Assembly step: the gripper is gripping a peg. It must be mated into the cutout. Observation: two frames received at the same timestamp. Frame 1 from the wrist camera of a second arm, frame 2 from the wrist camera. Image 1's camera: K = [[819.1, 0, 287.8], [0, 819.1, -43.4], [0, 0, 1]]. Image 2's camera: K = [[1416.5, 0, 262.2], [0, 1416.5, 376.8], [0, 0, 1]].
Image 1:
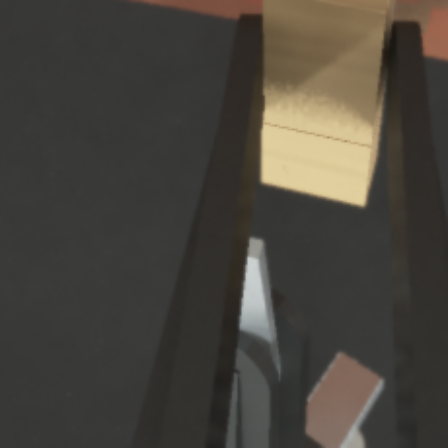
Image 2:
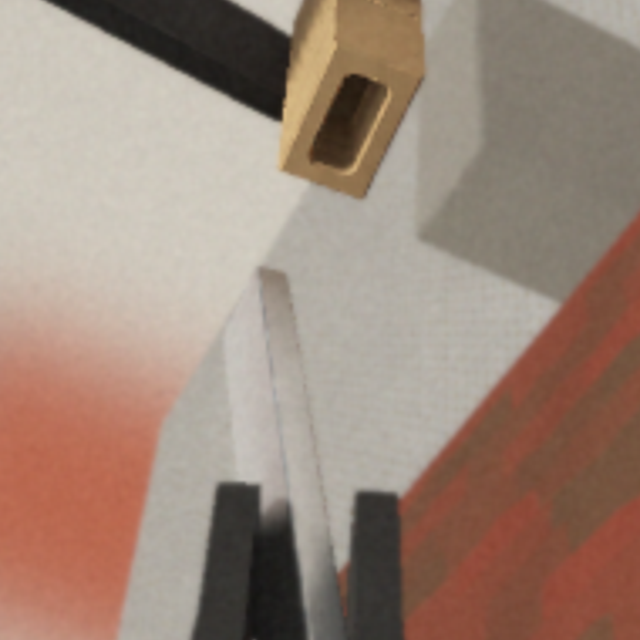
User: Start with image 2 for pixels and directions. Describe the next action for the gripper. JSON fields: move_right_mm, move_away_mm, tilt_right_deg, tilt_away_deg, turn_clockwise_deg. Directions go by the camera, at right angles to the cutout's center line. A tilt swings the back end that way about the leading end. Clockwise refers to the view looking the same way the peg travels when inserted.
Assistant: {"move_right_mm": 8.0, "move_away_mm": -11.2, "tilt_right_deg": -9, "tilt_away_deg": -1, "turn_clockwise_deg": -1}

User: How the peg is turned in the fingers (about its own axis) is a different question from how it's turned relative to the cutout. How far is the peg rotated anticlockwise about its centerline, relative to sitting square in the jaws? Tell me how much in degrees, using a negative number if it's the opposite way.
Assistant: -20
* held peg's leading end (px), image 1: [234, 244]
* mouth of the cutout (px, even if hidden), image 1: [319, 171]
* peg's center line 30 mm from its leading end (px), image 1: [248, 323]
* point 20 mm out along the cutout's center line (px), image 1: [314, 250]
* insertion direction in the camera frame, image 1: [0.02, -0.83, -0.56]
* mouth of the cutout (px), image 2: [349, 125]
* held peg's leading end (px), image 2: [254, 306]
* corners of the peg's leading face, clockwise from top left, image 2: [256, 264], [289, 273], [253, 347], [221, 339]
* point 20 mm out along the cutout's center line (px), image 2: [345, 230]
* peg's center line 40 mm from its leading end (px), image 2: [295, 616]
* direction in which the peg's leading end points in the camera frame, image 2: [-0.08, -0.64, 0.77]
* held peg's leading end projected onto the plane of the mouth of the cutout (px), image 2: [266, 211]
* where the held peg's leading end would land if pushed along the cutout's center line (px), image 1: [232, 173]
